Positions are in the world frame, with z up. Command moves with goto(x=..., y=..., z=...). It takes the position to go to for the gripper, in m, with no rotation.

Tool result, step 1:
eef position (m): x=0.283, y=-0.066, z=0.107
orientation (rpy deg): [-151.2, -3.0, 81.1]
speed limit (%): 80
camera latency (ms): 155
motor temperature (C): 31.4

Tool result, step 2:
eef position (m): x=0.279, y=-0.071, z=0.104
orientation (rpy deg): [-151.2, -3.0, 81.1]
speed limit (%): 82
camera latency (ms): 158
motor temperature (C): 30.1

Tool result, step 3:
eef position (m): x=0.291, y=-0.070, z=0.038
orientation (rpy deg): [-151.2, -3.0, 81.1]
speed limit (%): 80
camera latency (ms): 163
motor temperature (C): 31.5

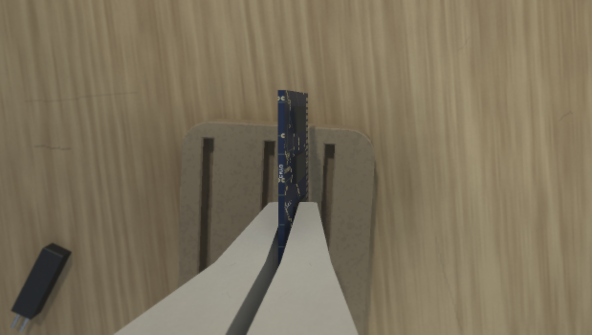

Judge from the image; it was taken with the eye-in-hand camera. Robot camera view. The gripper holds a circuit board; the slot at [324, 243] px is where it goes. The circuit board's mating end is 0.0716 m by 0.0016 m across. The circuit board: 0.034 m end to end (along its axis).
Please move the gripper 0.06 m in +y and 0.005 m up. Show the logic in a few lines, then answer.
Now at x=0.291, y=-0.070, z=0.038
Move by x=0.000, y=0.060, z=0.005
x: 0.291 + 0.000 = 0.291
y: -0.070 + 0.060 = -0.010
z: 0.038 + 0.005 = 0.043
So: goto(x=0.291, y=-0.010, z=0.043)

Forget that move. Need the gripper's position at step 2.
x=0.279, y=-0.071, z=0.104
